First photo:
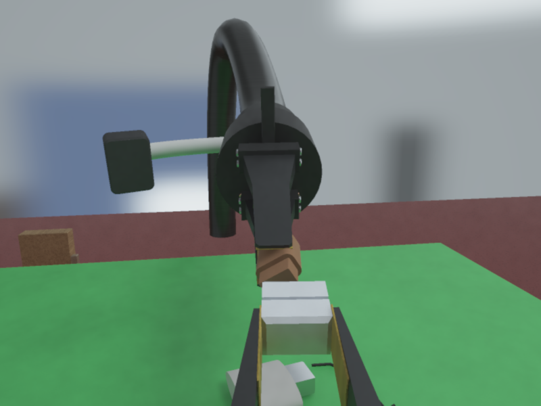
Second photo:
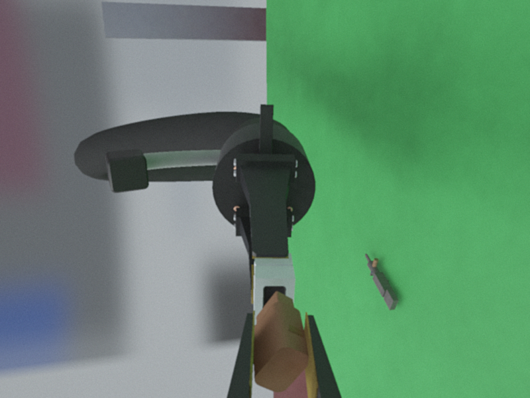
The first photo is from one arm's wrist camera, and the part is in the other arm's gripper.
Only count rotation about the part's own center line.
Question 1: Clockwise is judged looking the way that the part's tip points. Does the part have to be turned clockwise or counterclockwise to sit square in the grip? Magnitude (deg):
32 deg counterclockwise
